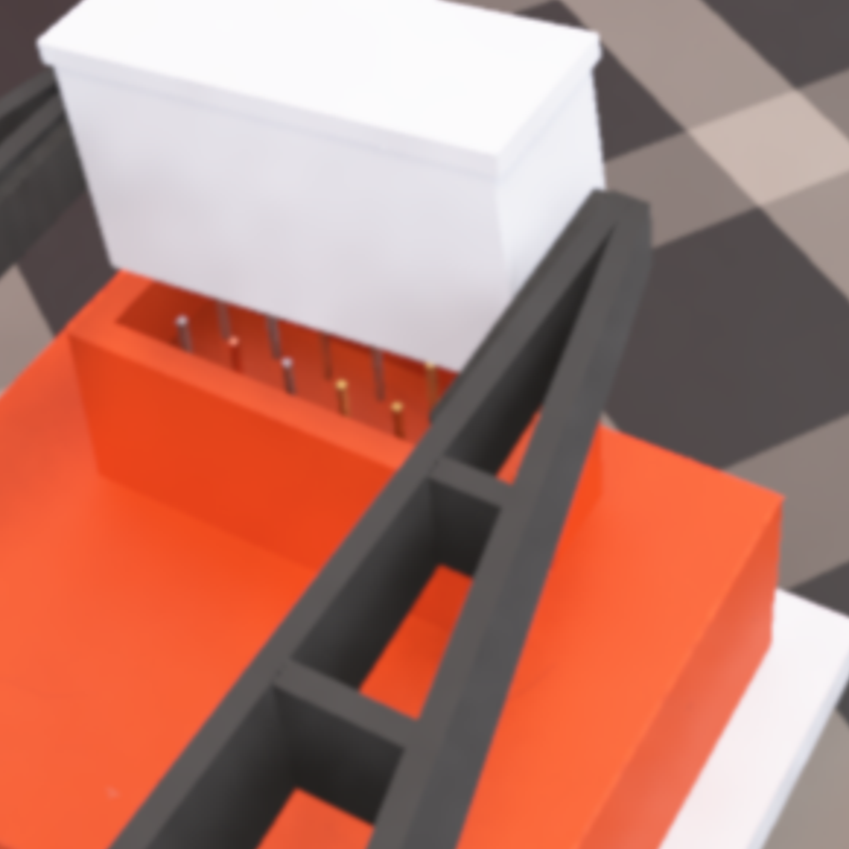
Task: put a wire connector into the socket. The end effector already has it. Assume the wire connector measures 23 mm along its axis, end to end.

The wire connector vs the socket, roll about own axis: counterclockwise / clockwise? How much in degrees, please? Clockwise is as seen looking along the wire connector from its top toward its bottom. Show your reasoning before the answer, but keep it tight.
Across its bottom, its midline runs from (164, 216) to (571, 333)
Matched to the socket, that would run from (164, 216) to (571, 333)
So it's rolled about 0°
Final answer: 0°
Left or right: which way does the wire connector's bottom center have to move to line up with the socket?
left
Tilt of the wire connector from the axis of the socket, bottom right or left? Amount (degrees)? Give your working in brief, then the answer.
Bottom at (357, 271)
20 mm back along its center line: (315, 68)
If it were straight, that would be at (336, 76)
The difference has a component of 20.5 px left
At about 13.39 px/mm, that's 20.5 / 13.39 = 1.5 mm
Its top leans asin(1.5 / 20) = 4° that way, so its bottom points right
Final answer: 4° right
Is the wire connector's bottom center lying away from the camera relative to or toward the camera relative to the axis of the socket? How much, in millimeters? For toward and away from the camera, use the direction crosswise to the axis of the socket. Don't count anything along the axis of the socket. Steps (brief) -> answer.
Bottom at (357, 271), socket at (329, 341)
Gap along the axis ≈ 23.4 mm
Pushed straight in, it lands at (377, 467)
Its miss has a component of 130.6 px toward the camera
Scale that way ≈ 8.16 px/mm
Offset = 130.6 / 8.16 = 16.0 mm
Final answer: 16.0 mm toward
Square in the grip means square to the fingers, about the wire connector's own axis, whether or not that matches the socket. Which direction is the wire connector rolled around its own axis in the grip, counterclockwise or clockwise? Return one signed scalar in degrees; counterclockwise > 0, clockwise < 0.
0
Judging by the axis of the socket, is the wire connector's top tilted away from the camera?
yes
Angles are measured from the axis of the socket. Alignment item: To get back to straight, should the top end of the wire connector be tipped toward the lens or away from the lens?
The top end should be tipped 4° toward the lens.
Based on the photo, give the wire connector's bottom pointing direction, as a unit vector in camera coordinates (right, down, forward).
[0.14, 0.81, 0.57]
